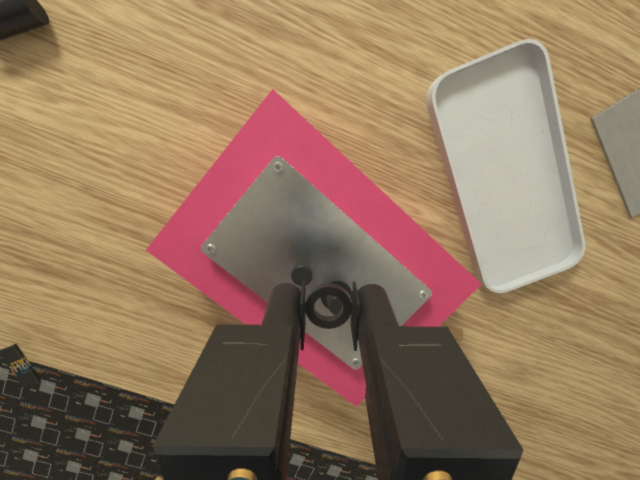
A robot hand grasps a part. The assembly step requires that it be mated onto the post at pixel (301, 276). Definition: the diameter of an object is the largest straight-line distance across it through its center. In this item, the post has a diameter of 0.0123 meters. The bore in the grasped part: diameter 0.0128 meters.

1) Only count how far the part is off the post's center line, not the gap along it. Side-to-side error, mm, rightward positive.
12.7 mm
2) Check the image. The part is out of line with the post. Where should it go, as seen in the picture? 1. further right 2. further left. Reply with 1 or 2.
2
